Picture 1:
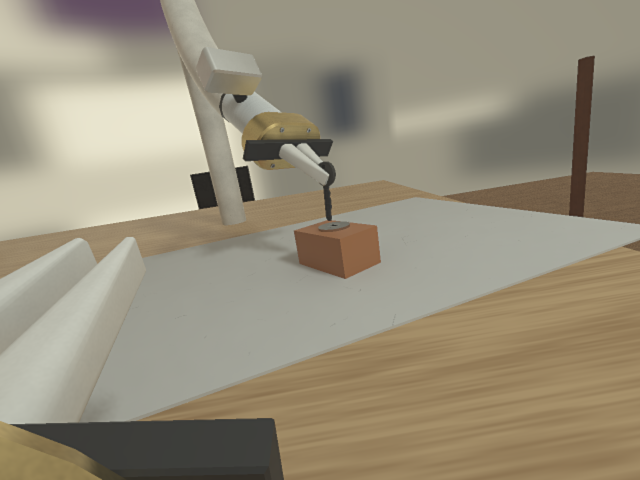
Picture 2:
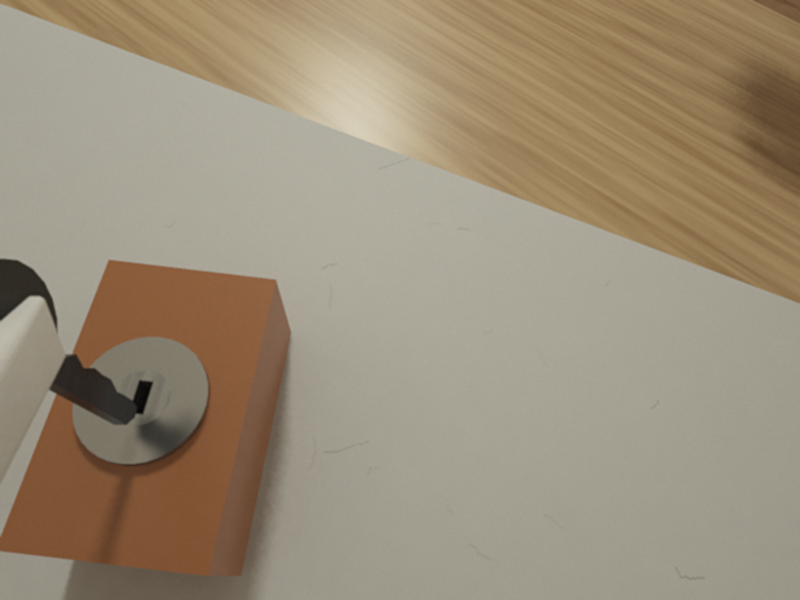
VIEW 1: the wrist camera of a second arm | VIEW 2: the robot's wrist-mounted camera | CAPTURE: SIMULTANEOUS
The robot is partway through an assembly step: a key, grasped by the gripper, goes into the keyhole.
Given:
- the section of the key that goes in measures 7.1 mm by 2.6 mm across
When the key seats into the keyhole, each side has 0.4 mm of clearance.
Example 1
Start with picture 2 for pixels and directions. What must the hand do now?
Tilt the key's back end 4 deg right, pivoting on its tip. Twist it 7 deg clockwise, as seen from its back end. Shift the key 4.7 mm up in the image. Then guide it straight in.
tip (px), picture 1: (329, 220)
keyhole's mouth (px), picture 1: (333, 225)
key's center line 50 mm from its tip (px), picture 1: (325, 167)
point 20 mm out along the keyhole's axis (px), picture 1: (330, 204)
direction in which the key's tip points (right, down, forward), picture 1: [0.09, 0.97, 0.22]
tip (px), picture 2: (130, 412)
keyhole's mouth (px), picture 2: (141, 397)
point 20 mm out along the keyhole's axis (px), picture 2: (105, 368)
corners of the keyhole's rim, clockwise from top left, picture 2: (139, 380), (153, 381), (143, 414), (128, 413)
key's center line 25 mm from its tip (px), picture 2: (69, 375)
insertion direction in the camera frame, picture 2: [-0.05, 0.44, 0.90]
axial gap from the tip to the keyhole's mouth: 4.1 mm
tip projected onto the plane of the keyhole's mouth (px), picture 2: (136, 417)
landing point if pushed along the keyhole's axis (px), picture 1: (330, 225)

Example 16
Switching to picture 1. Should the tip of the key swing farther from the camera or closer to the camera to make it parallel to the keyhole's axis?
farther

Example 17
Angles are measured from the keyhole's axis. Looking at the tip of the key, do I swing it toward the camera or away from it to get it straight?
Away

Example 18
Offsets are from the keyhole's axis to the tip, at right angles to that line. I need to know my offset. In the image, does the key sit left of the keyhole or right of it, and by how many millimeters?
Left of it, 3.2 mm
